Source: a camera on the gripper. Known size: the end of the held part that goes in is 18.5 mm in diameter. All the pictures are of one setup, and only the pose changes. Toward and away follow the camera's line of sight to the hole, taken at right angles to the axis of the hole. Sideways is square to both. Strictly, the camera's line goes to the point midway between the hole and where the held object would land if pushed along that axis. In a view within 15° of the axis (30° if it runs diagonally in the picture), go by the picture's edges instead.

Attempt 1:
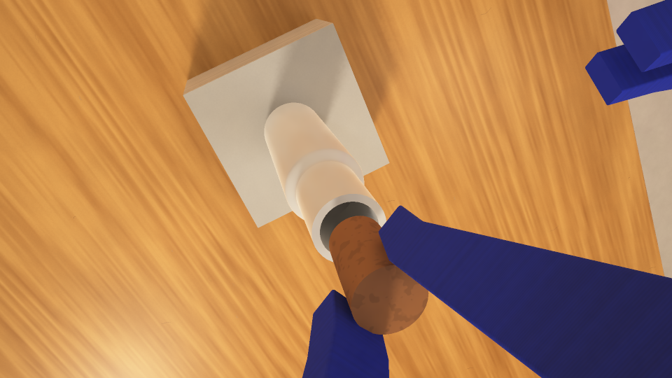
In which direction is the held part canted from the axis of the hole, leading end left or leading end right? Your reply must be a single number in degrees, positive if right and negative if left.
0

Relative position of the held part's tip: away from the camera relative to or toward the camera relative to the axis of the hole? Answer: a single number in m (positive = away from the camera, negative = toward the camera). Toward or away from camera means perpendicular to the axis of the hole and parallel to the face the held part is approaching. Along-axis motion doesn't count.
0.000

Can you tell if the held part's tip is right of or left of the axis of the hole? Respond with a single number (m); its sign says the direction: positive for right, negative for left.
0.000
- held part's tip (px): (356, 241)

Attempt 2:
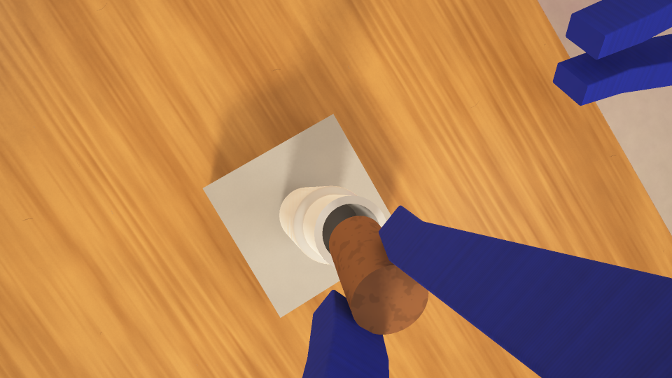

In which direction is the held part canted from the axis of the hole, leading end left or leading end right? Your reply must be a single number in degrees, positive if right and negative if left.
-3

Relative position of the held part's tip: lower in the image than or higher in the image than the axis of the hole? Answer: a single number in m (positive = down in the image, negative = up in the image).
0.002

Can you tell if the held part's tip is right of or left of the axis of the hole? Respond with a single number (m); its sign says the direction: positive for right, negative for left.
-0.001
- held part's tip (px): (356, 241)

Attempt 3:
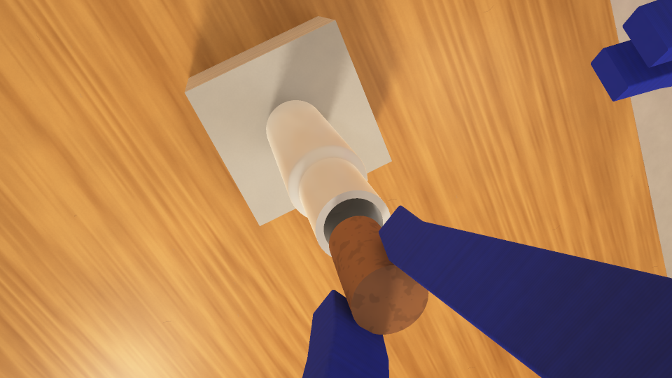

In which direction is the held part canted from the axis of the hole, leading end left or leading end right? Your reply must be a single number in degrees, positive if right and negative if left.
0

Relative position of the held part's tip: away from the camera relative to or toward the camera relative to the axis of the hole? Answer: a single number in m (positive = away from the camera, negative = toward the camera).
0.001

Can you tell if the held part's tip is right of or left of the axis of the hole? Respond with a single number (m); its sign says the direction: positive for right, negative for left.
-0.002
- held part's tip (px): (356, 241)

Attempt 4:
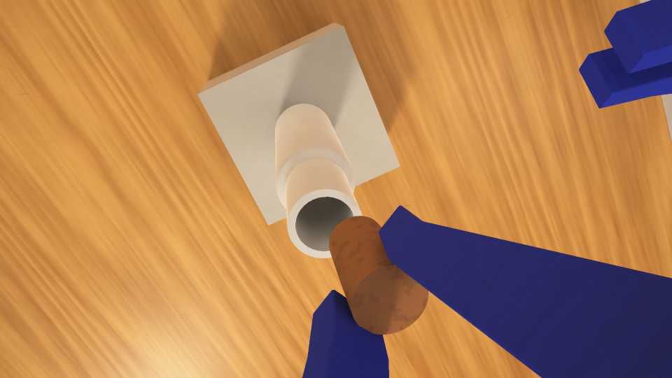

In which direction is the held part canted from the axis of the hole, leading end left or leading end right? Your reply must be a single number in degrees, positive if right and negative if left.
-6

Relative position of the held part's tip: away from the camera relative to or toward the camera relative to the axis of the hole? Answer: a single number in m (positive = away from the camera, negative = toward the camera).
0.002

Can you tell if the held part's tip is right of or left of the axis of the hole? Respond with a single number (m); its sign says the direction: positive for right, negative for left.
0.008
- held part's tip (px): (356, 241)

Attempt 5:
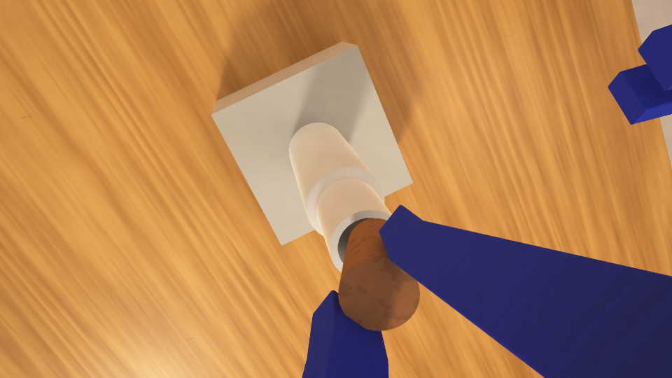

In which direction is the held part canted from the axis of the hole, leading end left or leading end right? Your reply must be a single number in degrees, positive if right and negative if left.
10

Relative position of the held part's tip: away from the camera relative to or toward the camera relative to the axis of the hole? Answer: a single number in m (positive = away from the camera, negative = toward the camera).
-0.003

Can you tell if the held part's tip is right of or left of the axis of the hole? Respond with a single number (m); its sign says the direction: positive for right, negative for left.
0.002
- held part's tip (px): (376, 244)
